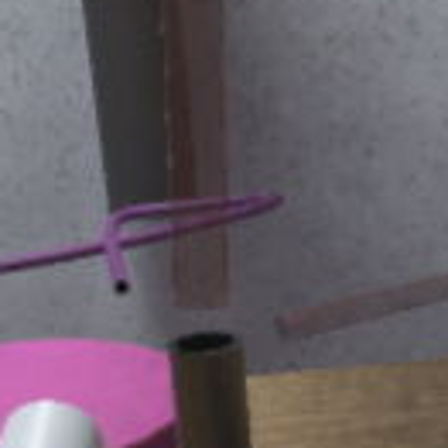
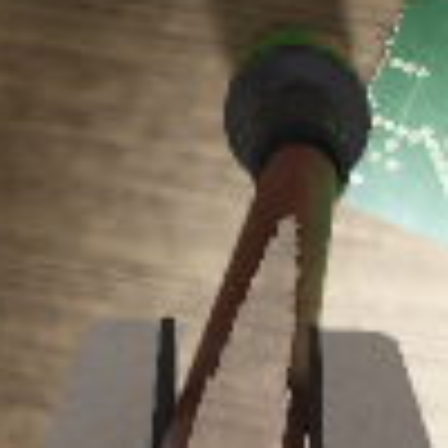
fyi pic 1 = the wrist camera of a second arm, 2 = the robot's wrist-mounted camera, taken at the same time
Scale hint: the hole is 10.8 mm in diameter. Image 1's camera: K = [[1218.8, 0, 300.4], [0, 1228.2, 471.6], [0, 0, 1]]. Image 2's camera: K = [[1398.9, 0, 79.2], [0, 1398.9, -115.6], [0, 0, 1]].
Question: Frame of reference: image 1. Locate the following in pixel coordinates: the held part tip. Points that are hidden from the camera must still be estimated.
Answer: (201, 302)
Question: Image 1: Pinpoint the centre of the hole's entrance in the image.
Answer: (204, 342)
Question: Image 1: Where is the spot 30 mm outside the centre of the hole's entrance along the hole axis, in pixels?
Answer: (187, 168)
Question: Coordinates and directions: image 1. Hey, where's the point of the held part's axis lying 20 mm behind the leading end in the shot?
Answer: (198, 185)
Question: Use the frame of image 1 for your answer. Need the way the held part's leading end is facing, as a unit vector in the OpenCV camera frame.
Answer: [0.00, 0.91, 0.40]
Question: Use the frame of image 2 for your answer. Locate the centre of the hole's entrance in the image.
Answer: (299, 168)
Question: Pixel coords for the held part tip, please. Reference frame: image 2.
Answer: (299, 181)
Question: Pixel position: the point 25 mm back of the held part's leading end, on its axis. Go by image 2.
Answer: (287, 230)
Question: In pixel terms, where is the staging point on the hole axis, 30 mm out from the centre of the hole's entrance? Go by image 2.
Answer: (303, 225)
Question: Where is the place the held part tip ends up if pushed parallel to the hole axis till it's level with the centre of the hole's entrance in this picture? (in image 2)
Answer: (298, 169)
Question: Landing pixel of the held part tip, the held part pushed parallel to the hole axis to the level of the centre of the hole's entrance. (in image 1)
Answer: (205, 342)
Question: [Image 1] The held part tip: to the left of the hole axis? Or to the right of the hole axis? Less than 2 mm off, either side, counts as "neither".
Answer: neither
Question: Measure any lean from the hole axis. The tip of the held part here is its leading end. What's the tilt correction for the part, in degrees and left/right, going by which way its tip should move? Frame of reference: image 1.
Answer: 4° right
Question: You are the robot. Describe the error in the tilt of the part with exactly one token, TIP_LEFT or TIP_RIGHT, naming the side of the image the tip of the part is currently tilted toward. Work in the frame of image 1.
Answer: TIP_LEFT
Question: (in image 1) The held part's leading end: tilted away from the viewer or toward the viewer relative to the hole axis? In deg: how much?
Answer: 1° toward
